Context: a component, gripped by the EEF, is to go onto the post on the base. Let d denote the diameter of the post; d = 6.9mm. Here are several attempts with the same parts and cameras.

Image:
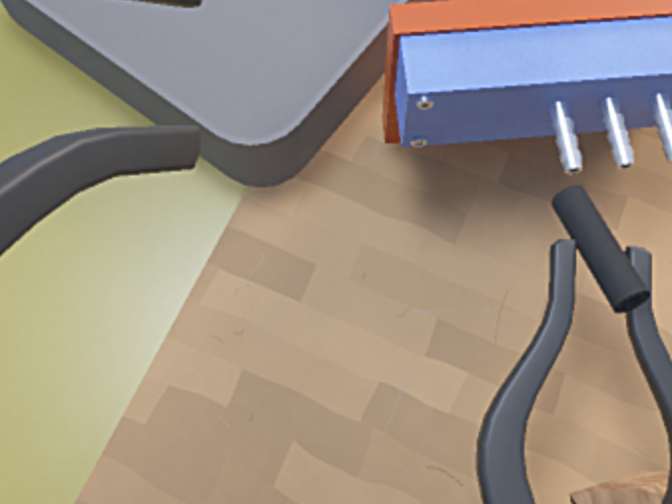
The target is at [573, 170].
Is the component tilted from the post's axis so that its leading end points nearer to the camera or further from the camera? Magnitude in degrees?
8° further
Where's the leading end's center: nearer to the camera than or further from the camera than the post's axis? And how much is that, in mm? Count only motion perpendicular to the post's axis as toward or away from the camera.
2 mm further
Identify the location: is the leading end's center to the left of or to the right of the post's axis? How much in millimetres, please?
4 mm left
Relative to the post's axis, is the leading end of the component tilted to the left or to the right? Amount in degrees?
16° left

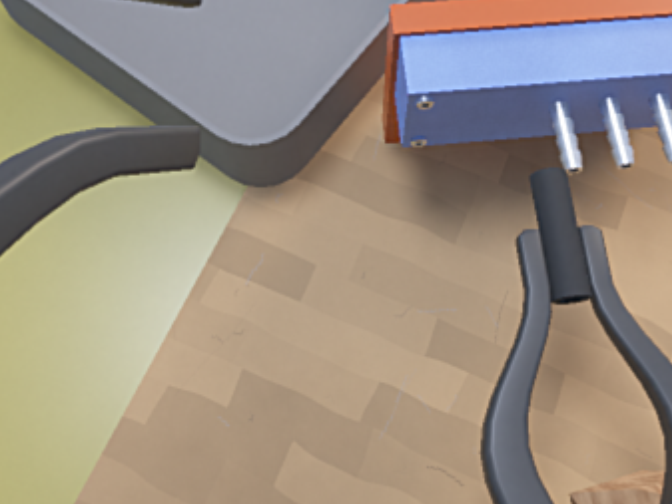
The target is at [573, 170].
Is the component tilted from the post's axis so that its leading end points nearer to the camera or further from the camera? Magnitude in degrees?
2° nearer
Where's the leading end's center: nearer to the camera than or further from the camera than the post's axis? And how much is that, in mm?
7 mm nearer
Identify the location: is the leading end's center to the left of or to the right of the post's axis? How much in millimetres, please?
8 mm left
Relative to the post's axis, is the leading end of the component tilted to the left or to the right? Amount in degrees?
1° right

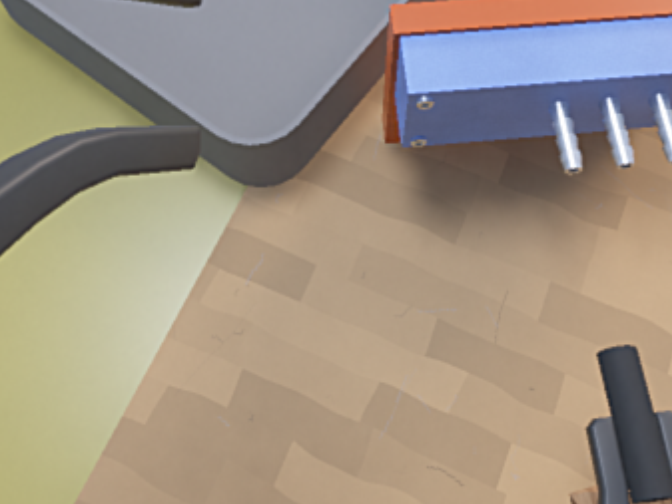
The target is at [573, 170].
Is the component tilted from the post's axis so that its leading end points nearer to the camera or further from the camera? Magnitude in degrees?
3° further
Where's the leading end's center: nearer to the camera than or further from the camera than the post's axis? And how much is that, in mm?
2 mm further
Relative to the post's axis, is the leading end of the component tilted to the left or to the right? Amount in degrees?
1° left

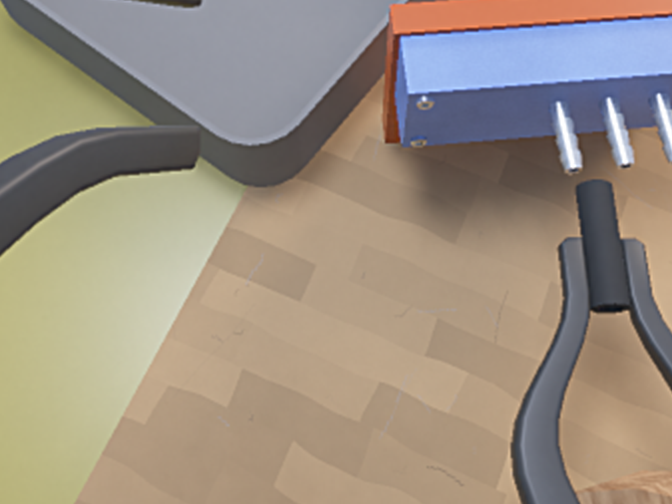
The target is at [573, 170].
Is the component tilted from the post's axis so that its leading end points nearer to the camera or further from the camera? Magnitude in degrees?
2° further
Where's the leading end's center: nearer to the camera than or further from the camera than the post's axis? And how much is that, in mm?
4 mm further
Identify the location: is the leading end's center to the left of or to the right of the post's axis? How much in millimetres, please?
5 mm right
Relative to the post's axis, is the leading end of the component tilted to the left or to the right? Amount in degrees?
6° right

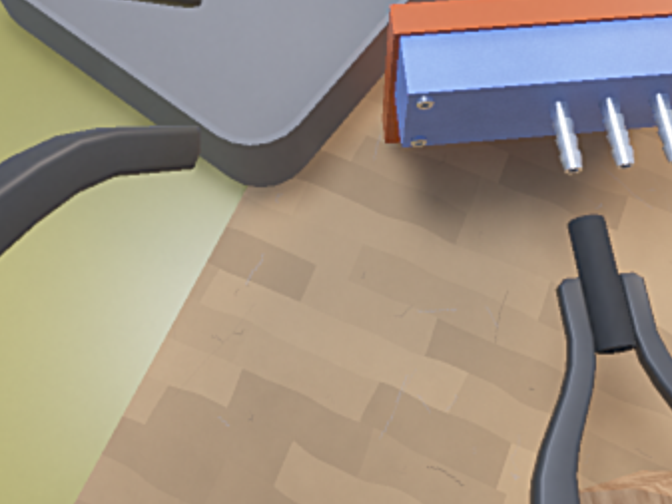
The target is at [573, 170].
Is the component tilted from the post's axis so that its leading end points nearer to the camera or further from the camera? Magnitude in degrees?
0°
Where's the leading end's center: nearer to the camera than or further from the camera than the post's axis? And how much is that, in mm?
0 mm
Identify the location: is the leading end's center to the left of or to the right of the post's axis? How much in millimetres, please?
0 mm
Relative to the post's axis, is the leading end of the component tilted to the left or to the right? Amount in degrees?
0°

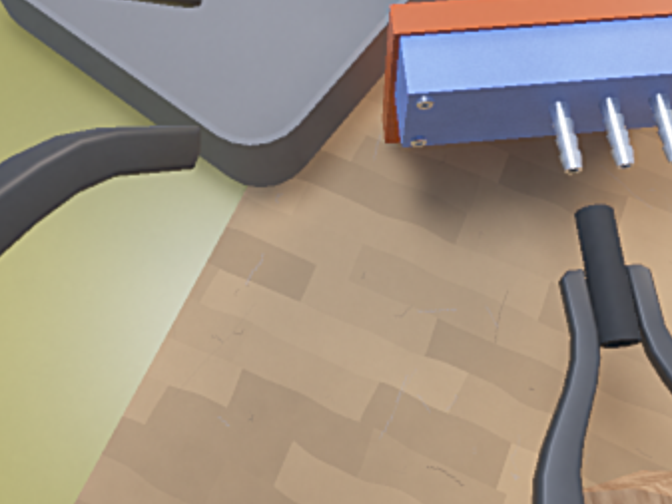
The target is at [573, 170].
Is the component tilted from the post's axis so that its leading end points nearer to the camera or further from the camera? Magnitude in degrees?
1° further
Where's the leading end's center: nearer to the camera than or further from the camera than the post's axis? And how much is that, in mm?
7 mm nearer
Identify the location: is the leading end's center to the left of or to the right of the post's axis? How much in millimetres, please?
3 mm right
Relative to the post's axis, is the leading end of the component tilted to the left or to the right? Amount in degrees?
2° right

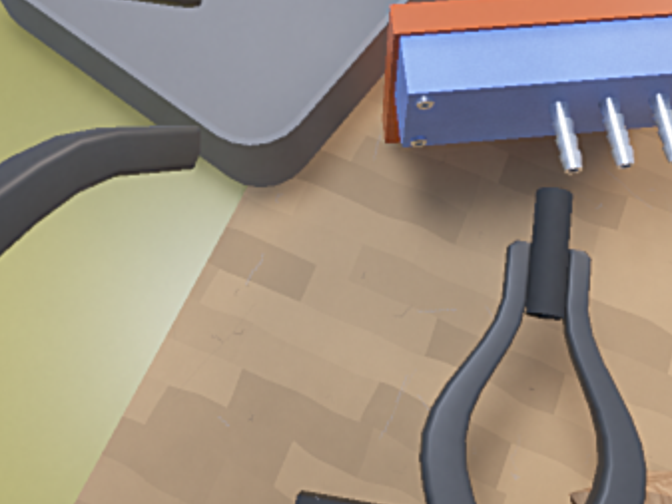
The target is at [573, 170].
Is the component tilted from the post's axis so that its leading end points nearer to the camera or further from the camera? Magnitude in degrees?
3° nearer
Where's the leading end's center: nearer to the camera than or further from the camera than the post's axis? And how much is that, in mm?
3 mm further
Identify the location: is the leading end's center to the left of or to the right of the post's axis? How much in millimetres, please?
7 mm left
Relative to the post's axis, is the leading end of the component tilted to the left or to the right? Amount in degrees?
16° right

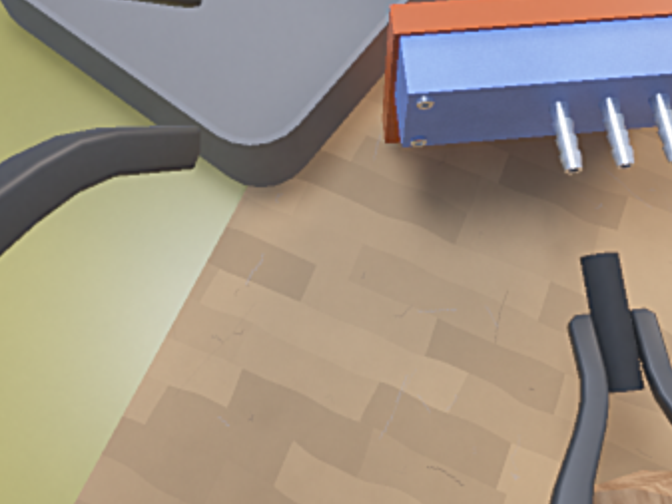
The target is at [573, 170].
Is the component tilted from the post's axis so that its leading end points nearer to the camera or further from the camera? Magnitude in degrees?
12° nearer
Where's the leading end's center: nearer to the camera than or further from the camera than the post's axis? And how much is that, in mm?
1 mm further
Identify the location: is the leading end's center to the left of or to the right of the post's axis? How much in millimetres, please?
1 mm right
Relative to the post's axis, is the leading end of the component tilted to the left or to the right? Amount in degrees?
3° right
